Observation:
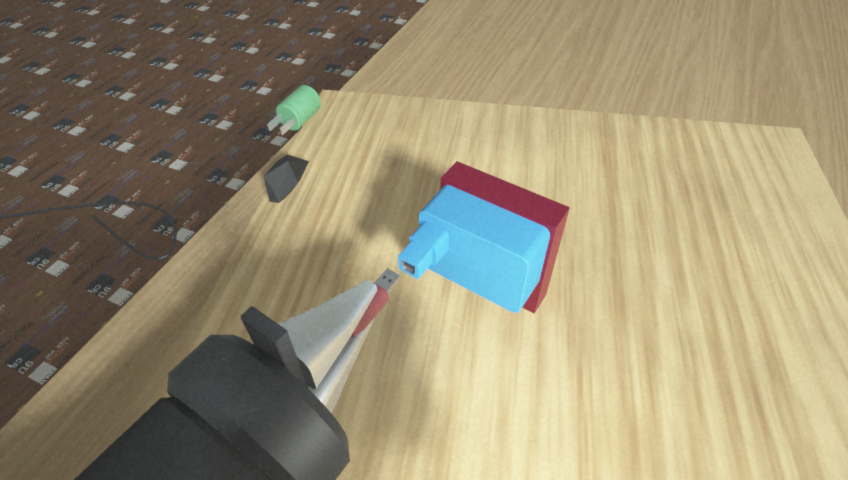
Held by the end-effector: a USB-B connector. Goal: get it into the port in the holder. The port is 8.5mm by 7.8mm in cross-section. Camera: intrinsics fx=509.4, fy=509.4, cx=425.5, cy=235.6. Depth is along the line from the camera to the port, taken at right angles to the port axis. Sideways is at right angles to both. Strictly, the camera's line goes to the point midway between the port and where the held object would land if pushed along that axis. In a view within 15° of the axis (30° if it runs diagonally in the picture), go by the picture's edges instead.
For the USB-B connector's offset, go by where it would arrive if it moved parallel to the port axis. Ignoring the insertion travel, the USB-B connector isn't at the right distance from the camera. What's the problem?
It's too far from the camera.
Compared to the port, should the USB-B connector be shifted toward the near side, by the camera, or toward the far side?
Toward the near side, 5 mm.
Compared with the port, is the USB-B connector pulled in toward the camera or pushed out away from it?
Pushed out
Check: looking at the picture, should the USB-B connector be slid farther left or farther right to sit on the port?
Farther right
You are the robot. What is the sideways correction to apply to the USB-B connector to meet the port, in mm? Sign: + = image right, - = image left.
+3 mm
